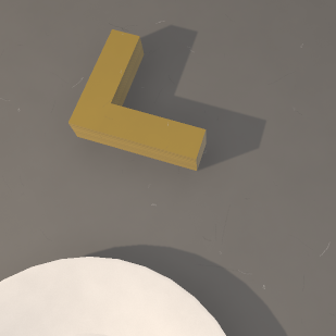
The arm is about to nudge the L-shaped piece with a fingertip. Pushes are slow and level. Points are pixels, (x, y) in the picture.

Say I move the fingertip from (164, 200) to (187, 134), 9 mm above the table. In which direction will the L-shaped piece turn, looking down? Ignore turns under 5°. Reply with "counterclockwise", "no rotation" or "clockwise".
counterclockwise
